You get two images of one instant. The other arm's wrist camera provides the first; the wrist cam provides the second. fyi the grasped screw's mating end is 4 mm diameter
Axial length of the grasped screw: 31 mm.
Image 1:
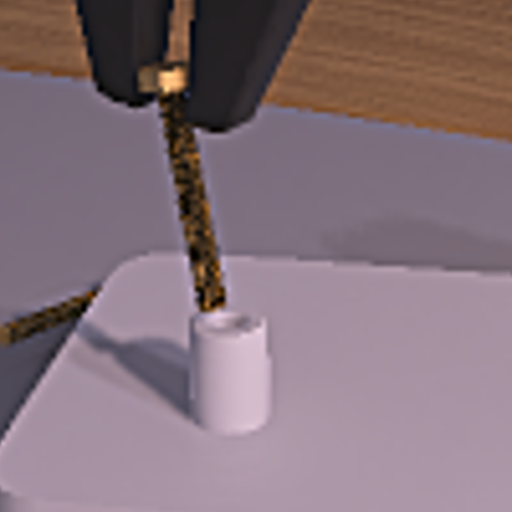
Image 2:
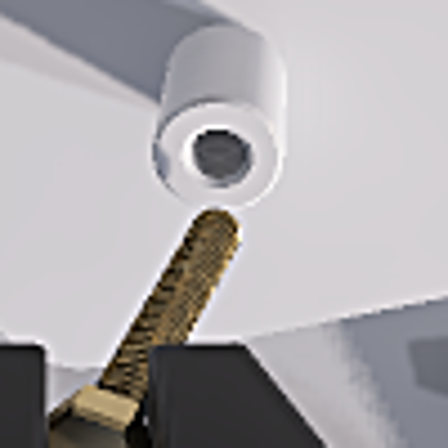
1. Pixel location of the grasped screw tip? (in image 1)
(213, 307)
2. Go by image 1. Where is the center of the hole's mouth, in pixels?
(227, 320)
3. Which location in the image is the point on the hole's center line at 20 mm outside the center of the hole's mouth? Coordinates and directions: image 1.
(225, 172)
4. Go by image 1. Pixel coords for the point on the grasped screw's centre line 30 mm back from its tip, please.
(167, 72)
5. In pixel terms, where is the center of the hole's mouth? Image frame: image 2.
(217, 157)
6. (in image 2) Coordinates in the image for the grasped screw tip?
(218, 229)
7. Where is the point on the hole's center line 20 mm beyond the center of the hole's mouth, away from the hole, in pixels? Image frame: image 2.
(201, 296)
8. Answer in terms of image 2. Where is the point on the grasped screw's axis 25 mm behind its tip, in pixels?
(118, 405)
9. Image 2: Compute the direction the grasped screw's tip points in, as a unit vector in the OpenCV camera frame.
[0.34, -0.41, 0.85]
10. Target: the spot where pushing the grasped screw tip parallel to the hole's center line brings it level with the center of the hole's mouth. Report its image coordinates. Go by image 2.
(220, 206)
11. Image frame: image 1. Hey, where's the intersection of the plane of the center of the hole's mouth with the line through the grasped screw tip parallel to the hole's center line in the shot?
(213, 333)
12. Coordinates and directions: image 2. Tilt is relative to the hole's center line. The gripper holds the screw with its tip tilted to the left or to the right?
The tip is tilted to the right.
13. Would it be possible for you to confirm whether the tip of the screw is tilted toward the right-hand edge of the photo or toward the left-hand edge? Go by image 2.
It is tilted toward the right-hand edge.
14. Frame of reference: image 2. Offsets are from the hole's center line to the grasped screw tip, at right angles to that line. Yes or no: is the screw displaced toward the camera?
No
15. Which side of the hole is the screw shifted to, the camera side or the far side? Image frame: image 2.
The far side, 4 mm.
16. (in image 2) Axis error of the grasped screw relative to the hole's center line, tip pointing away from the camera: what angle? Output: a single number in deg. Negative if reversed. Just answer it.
1
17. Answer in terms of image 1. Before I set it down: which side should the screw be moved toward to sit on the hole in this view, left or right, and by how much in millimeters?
Right, 2 millimeters
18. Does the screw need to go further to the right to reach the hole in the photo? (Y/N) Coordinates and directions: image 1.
Y
